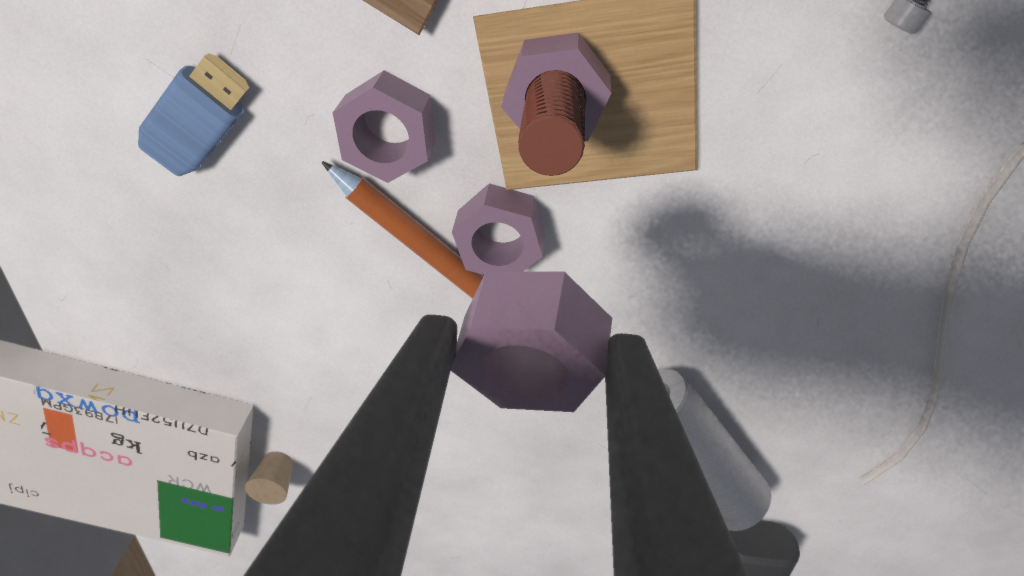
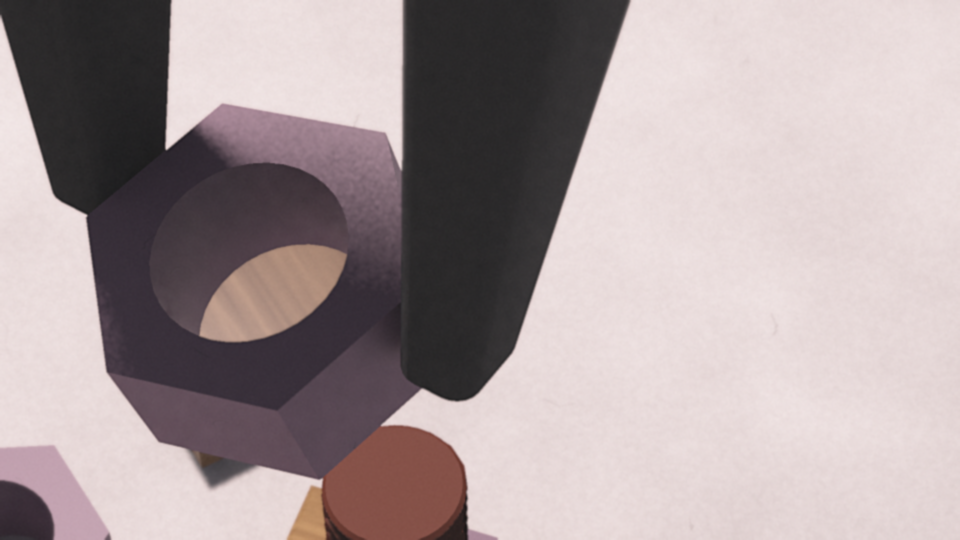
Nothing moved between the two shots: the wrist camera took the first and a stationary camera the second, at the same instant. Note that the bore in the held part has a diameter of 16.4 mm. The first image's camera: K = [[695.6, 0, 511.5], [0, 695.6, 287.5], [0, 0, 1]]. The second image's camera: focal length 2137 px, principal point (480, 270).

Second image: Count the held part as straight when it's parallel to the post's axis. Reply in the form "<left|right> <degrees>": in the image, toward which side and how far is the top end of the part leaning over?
left 11.1
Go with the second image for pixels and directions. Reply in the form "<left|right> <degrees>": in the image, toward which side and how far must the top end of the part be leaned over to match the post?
right 11.1
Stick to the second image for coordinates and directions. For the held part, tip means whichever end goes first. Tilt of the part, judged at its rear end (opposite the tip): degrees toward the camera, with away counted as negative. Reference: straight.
6.5°
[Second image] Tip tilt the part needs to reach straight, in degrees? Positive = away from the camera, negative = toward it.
-6.5°
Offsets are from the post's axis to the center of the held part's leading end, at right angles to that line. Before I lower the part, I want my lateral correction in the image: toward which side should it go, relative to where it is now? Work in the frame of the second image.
The right.
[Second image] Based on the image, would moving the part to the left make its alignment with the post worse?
Yes
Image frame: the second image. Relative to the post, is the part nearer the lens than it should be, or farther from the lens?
Nearer
